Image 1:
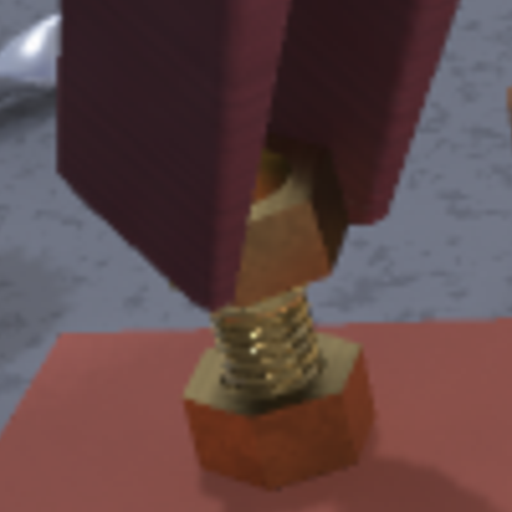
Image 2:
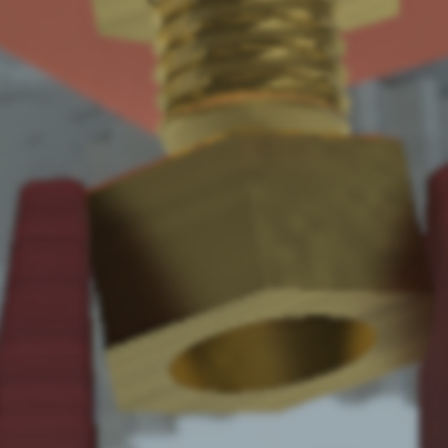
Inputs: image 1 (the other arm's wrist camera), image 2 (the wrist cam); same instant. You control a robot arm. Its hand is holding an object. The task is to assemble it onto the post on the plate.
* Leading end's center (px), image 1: (262, 257)
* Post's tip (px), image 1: (254, 290)
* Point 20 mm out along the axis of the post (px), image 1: (198, 46)
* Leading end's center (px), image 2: (243, 196)
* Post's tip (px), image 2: (255, 141)
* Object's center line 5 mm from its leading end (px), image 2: (264, 312)
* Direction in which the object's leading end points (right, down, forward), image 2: [-0.17, -0.89, 0.43]
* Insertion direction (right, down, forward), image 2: [-0.05, -0.90, 0.43]
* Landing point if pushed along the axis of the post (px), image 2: (239, 132)
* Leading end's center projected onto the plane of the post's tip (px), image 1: (270, 290)
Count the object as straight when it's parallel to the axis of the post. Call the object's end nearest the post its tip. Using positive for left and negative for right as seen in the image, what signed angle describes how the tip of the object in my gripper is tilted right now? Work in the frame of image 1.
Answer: -5.0°
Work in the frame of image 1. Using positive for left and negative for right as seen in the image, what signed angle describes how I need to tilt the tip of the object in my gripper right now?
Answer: 5.0°
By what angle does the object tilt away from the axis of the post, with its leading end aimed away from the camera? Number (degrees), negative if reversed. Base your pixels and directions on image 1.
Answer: 4.0
